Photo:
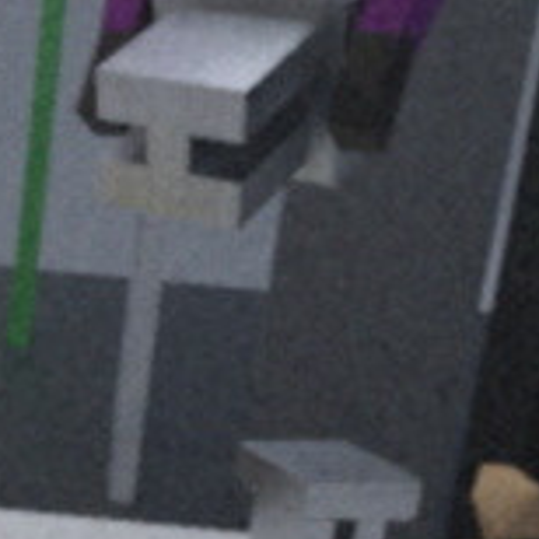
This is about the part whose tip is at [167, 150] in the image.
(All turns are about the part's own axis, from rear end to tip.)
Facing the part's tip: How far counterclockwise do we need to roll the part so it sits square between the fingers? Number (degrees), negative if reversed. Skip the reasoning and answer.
5
